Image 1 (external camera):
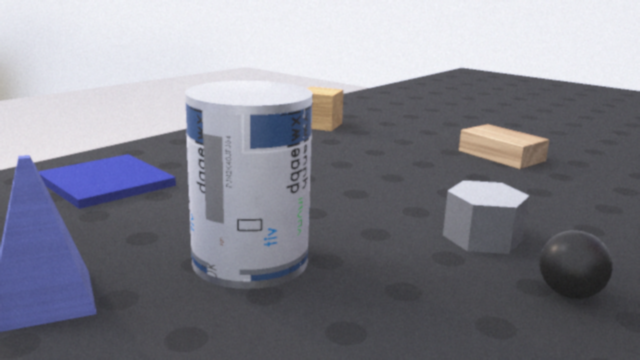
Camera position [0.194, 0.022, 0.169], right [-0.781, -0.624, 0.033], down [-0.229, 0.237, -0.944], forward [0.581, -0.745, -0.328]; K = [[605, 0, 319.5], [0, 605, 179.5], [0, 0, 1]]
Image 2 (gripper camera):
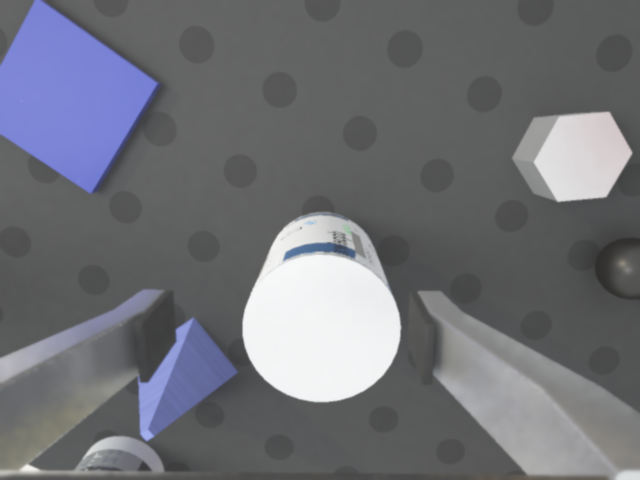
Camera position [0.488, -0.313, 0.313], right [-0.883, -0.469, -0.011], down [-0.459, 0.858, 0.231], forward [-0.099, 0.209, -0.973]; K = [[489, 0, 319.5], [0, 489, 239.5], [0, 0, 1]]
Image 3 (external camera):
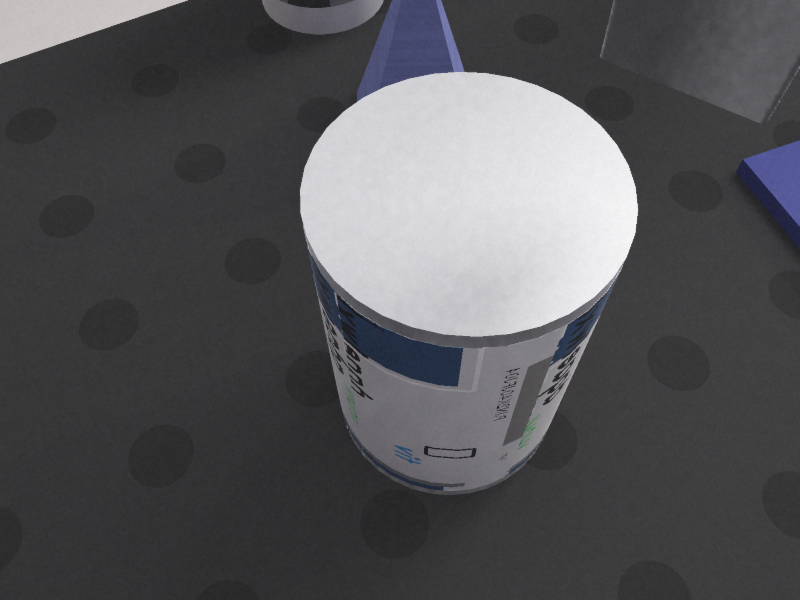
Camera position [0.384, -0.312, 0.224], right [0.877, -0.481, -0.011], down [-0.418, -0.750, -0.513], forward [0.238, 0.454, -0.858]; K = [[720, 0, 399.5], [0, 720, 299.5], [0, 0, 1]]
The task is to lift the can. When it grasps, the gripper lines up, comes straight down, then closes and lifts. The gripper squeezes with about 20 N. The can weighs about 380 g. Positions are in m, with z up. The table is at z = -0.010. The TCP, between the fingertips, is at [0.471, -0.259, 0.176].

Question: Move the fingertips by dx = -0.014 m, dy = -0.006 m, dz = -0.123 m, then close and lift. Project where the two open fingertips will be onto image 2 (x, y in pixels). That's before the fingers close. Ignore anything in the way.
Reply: [270, 232] and [398, 232]

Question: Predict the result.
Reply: It slips out as the fingers close.

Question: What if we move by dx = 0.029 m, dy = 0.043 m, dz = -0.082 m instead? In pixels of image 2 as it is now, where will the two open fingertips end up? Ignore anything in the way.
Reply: [133, 297] and [280, 298]

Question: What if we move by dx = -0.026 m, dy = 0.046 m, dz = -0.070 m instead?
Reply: [230, 364] and [381, 365]

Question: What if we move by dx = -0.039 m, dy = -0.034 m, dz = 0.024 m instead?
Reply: [346, 308] and [632, 309]
